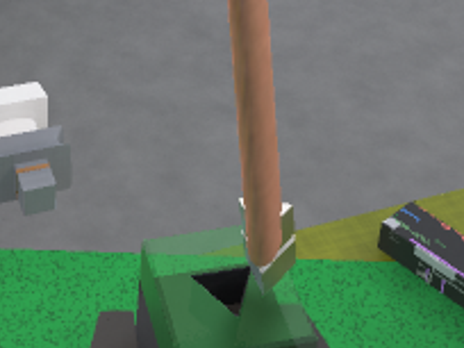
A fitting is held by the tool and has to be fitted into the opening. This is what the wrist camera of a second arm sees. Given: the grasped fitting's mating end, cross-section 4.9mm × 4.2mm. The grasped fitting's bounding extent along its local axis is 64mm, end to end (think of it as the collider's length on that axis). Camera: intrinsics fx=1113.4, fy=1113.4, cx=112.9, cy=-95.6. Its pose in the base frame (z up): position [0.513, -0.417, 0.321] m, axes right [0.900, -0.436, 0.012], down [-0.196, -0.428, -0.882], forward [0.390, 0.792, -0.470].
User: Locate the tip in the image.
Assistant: (268, 272)
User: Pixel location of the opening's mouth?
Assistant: (226, 285)
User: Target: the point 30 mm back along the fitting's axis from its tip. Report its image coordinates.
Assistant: (250, 31)
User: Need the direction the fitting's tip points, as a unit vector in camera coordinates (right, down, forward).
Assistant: [0.13, 0.81, 0.57]
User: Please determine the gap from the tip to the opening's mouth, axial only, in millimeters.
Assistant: 2.5 mm
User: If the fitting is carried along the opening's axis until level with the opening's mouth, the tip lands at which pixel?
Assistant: (265, 289)
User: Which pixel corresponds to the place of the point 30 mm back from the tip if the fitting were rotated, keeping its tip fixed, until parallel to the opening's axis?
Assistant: (310, 23)
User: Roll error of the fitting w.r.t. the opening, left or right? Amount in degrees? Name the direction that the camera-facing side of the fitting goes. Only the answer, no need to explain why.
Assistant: left, 27°
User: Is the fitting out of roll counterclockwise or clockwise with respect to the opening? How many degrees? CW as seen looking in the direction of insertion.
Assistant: clockwise, 27°
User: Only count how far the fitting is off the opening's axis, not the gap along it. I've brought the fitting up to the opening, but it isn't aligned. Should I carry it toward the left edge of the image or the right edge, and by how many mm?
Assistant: The left edge, 3.6 mm
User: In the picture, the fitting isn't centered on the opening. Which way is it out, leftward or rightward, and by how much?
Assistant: Rightward, 3.6 mm
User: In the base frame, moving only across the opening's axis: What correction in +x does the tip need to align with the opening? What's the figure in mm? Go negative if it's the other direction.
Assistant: -3.1
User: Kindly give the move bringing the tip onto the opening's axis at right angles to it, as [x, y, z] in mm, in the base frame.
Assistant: [-3.1, 1.9, 0.1]
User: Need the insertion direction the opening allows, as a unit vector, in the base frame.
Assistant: [0.02, 0.09, -1.00]
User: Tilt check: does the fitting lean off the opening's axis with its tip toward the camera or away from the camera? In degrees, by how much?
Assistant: away, 4°
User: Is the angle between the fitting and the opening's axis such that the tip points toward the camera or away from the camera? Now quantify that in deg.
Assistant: away, 4°
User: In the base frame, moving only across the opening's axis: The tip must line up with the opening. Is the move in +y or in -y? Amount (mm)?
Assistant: +y, 1.9 mm
